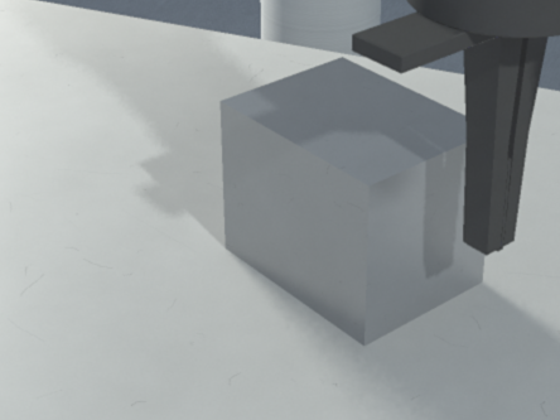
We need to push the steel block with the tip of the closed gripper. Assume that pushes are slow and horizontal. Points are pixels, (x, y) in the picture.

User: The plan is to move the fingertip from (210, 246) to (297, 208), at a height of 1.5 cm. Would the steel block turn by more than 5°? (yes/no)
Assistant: yes

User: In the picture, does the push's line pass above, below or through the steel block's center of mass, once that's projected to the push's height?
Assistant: Above it

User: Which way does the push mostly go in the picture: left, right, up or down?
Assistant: right
